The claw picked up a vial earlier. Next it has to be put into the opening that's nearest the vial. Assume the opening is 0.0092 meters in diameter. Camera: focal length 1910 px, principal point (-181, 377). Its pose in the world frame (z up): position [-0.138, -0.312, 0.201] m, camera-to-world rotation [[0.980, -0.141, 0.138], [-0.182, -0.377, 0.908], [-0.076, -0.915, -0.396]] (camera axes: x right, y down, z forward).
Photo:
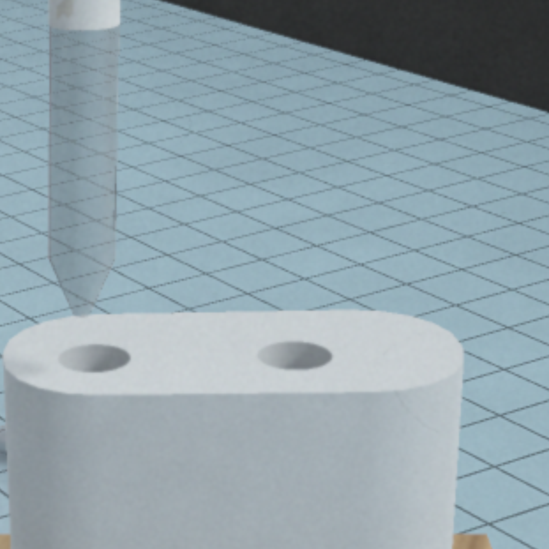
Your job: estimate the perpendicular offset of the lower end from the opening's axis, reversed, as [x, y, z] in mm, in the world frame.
[2.4, 2.9, 0.0]

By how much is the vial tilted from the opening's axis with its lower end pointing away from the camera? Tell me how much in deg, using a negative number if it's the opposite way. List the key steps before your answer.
Lower end at (81, 314)
30 mm back along its center line: (83, 75)
If it were straight, that would be at (75, 79)
The difference has a component of 4.0 px further from the camera
At about 2.19 px/mm, that's 4.0 / 2.19 = 1.8 mm
Its rear end leans asin(1.8 / 30) = 3° that way, so its lower end points nearer to the camera
=> -3

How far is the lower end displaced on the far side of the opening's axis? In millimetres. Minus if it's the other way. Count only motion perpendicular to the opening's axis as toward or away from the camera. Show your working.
Lower end at (81, 314), opening at (94, 358)
Gap along the axis ≈ 7.4 mm
Pushed straight in, it lands at (82, 369)
Its miss has a component of 11.1 px nearer to the camera
Scale that way ≈ 3.12 px/mm
Offset = 11.1 / 3.12 = 3.6 mm
=> -3.6

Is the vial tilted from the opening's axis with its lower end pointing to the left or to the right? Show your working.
Lower end at (81, 314)
30 mm back along its center line: (83, 75)
If it were straight, that would be at (75, 79)
The difference has a component of 7.8 px to the right
At about 8.51 px/mm, that's 7.8 / 8.51 = 0.9 mm
Its rear end leans asin(0.9 / 30) = 2° that way, so its lower end points to the left
=> left

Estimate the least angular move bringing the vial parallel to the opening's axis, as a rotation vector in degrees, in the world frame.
[3, -3, 0]

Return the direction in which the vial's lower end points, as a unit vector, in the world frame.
[-0.05, -0.05, -1.00]
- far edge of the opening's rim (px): (93, 344)
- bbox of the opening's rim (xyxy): [58, 344, 130, 372]
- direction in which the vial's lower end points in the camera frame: [0.04, 0.94, 0.34]
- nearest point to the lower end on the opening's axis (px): (93, 304)
